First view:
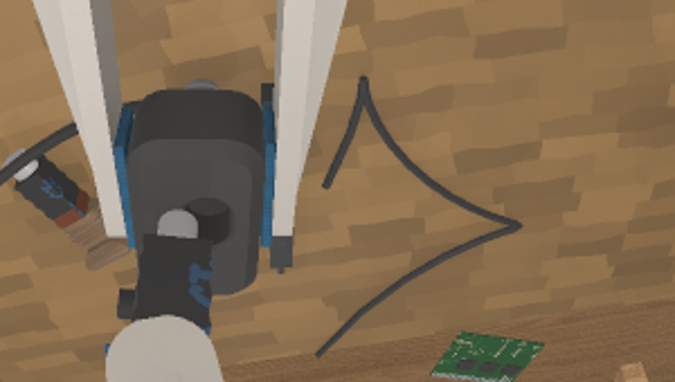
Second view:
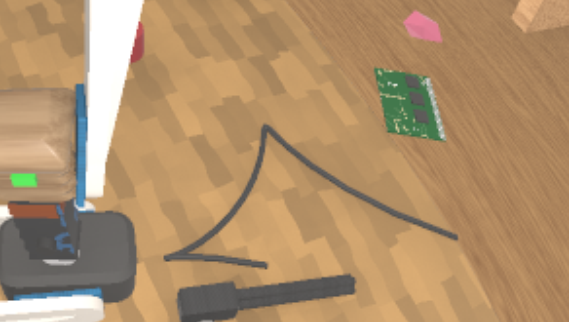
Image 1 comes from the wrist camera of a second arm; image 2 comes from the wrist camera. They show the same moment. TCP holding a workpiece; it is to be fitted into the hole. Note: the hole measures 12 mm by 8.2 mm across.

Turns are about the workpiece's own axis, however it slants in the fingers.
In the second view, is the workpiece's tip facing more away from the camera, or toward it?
away
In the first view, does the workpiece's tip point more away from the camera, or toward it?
away
